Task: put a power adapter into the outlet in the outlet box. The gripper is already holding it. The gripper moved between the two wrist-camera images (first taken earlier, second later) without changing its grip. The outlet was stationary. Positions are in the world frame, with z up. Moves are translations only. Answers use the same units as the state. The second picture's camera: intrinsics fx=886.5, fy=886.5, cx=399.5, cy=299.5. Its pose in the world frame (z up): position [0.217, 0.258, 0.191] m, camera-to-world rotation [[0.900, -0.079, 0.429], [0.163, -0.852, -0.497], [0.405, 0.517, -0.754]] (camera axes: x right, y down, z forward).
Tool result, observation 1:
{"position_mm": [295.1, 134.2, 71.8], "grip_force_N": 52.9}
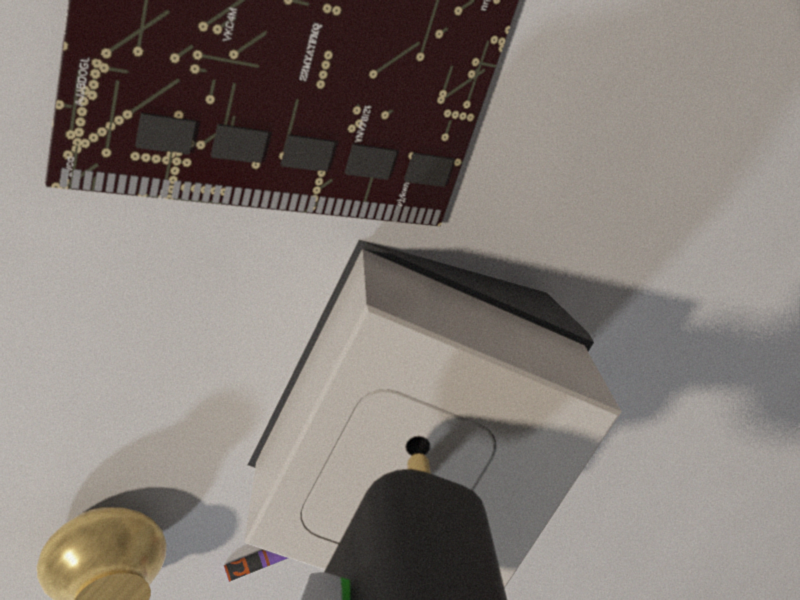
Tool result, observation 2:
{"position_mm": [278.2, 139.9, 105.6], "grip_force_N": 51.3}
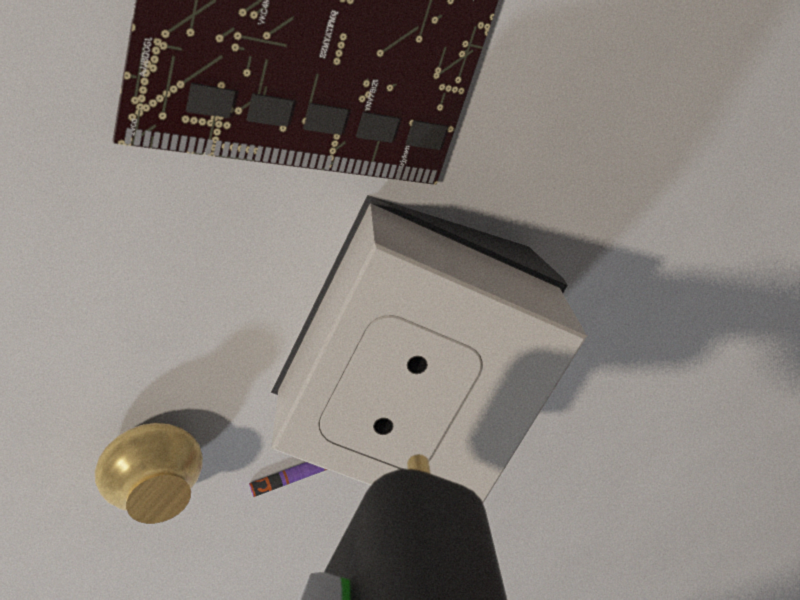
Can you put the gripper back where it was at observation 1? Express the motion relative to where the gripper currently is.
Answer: [16.9, -5.7, -33.8]
